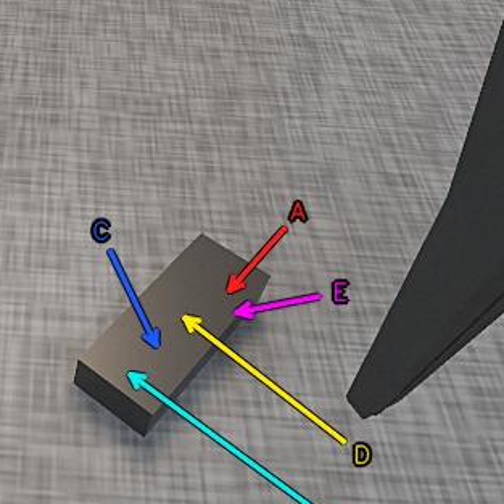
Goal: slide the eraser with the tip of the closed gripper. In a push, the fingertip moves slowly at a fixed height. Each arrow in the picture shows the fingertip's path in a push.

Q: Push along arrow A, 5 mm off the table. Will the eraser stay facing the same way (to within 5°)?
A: Yes.
